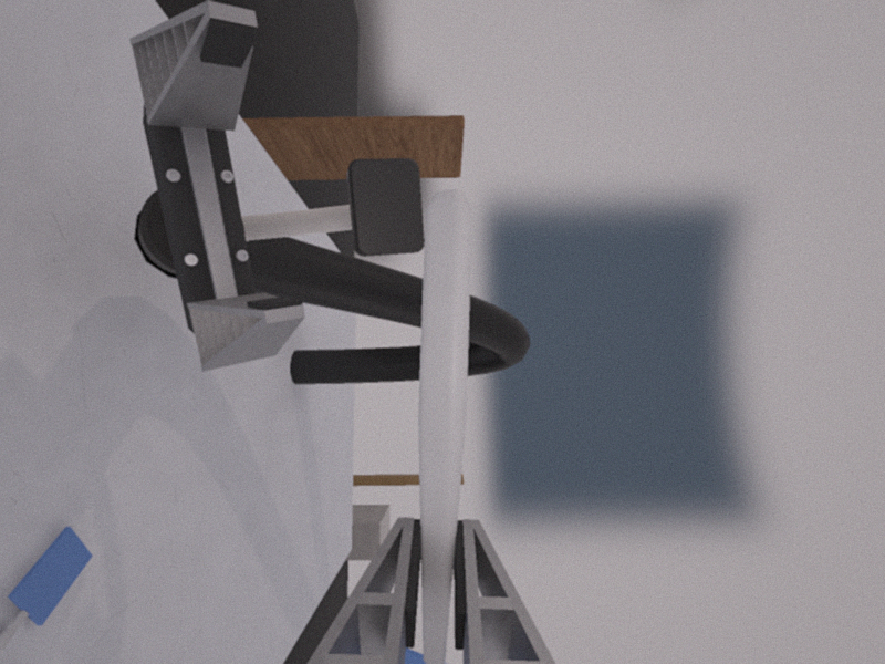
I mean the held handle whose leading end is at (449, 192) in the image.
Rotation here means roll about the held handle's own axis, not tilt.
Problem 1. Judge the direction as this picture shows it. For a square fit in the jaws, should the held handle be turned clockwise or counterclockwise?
clockwise
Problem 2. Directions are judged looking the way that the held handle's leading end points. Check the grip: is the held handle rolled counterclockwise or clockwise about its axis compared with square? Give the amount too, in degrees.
counterclockwise, 26°
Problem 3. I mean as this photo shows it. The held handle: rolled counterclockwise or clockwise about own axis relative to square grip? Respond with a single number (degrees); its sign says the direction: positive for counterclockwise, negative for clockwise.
26
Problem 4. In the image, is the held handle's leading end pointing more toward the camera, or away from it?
away
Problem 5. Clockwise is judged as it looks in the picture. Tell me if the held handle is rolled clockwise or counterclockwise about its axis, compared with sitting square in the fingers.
counterclockwise
